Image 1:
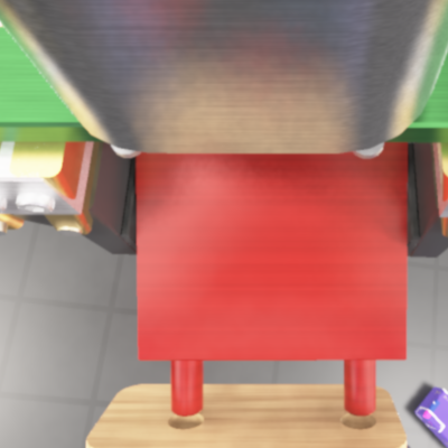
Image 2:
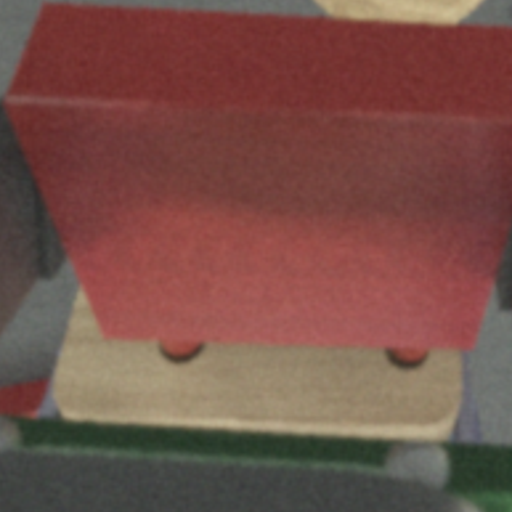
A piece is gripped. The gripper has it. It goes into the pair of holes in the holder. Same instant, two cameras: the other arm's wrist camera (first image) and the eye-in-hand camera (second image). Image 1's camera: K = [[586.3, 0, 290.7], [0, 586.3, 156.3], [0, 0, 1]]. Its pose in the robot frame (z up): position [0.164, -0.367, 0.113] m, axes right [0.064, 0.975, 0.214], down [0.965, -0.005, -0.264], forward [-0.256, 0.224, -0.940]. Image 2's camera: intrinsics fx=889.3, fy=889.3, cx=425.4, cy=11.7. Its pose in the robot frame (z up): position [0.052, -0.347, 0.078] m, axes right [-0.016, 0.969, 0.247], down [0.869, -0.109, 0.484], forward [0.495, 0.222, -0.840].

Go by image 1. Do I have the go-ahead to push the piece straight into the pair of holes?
Yes. It's lined up and straight, so guide it straight in.
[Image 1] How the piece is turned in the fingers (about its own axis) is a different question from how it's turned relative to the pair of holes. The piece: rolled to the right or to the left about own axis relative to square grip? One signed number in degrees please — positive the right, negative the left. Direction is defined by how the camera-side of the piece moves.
2.1
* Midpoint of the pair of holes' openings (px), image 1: [272, 420]
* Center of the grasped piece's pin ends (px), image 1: [273, 409]
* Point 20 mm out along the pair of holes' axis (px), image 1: [272, 338]
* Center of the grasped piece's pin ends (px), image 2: [297, 338]
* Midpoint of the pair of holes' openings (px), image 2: [295, 344]
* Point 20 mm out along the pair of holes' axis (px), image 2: [293, 294]
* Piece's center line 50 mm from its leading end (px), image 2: [290, 192]
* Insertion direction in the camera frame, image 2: [-0.09, 0.69, 0.71]
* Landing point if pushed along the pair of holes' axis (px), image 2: [297, 344]
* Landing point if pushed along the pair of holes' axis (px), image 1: [273, 420]
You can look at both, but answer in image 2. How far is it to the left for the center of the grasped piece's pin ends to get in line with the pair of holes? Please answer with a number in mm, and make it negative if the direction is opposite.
0.3
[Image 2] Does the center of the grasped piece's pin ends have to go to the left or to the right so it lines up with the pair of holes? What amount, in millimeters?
Left, 0.3 mm
